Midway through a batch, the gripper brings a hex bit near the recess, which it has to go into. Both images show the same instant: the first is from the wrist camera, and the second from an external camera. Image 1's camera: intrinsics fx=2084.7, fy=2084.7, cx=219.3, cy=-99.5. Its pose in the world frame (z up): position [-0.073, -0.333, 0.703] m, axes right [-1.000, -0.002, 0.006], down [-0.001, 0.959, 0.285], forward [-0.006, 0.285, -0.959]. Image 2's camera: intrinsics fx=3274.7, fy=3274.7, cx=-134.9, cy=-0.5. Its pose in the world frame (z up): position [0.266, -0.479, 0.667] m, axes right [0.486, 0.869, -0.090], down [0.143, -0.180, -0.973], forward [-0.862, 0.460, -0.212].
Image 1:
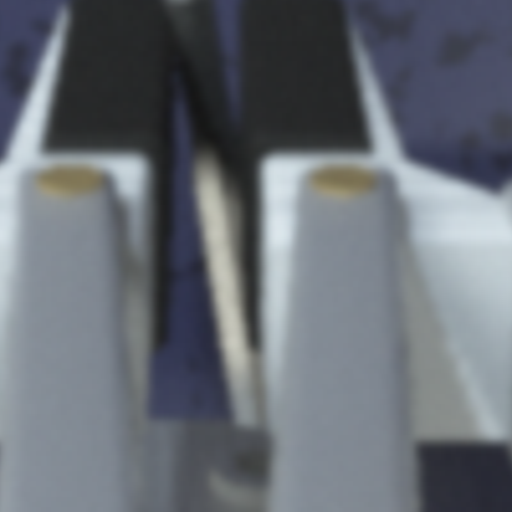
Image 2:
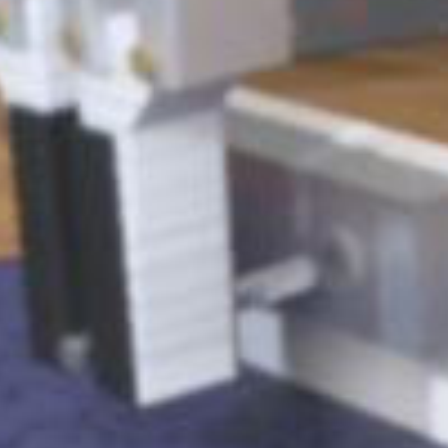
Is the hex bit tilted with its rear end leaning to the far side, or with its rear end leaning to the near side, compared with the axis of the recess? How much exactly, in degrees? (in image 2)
8.1 degrees to the near side
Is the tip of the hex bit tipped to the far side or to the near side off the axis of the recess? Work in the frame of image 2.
Far side
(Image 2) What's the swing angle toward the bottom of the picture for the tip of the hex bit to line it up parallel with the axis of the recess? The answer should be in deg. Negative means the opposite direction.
3.3
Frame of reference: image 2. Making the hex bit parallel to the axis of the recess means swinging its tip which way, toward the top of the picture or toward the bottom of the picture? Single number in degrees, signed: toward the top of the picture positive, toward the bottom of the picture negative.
-3.3
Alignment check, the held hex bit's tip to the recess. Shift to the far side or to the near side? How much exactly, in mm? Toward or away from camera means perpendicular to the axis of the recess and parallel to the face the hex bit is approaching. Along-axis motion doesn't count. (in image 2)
0.2 mm to the near side
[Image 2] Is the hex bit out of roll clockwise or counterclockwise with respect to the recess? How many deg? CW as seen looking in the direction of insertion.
Hard to tell from this view: probably between 4.0 degrees clockwise and 26.0 degrees counterclockwise. I'd look again from closer, or from another side.
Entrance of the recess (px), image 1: (258, 462)
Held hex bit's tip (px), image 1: (258, 417)
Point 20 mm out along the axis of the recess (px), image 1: (260, 264)
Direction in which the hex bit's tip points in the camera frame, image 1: [0.15, 0.95, 0.28]
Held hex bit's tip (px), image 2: (306, 272)
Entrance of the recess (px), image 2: (331, 261)
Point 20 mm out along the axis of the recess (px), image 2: (209, 293)
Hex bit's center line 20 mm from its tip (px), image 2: (197, 311)
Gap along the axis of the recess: 4.3 mm
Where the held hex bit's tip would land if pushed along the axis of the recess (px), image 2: (332, 265)
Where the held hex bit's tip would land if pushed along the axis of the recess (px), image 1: (258, 458)
